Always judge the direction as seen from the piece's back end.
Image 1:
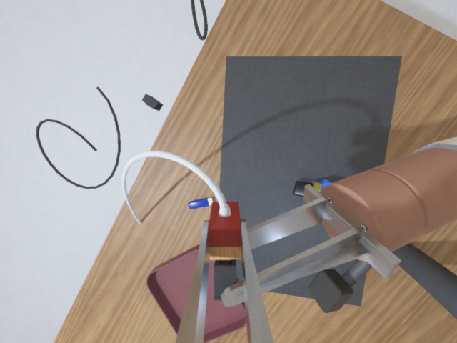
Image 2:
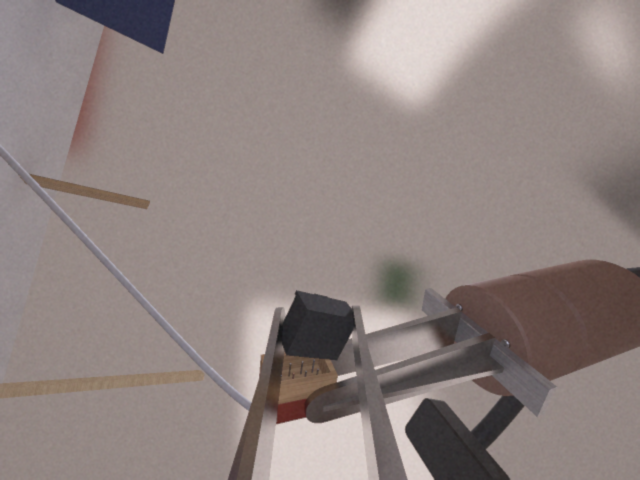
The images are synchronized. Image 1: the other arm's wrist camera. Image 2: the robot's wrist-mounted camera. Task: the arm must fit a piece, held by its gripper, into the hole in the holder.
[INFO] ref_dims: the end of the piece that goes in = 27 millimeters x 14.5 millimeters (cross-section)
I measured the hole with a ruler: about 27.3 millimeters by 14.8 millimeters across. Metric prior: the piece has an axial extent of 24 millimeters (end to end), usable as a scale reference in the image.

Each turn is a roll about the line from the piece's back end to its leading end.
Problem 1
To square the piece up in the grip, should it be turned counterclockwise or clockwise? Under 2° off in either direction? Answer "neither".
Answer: Clockwise

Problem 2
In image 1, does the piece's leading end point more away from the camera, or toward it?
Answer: Toward
